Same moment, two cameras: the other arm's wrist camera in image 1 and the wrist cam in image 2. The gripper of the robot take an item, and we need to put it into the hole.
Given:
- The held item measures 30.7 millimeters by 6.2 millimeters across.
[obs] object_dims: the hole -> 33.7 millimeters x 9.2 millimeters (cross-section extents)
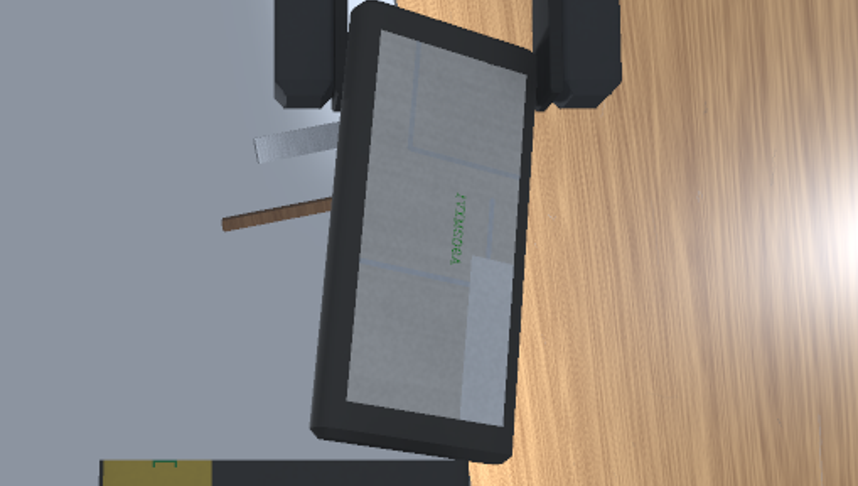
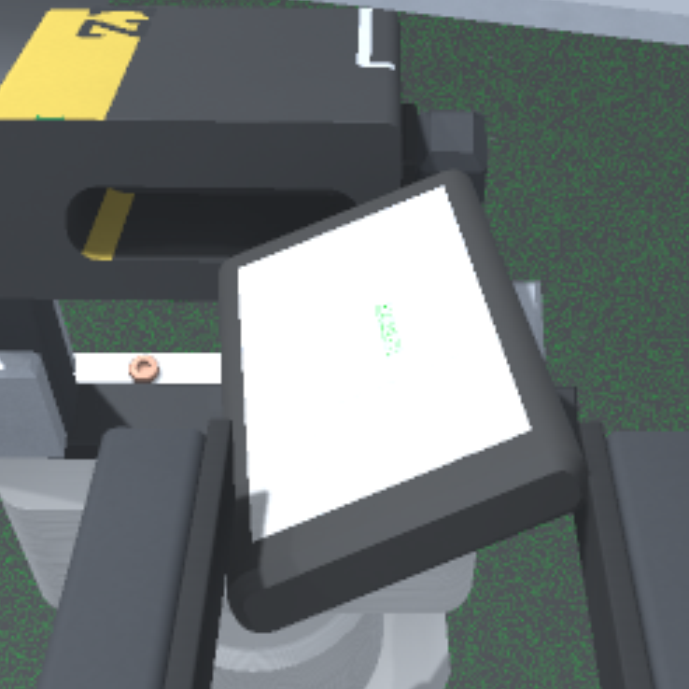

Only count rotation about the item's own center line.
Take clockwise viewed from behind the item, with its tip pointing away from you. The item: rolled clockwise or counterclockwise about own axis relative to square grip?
Counterclockwise
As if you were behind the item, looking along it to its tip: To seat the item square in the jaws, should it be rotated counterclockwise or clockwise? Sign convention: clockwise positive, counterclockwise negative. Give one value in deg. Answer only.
22
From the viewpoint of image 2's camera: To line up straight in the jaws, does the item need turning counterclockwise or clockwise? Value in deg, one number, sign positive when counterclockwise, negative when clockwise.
-22
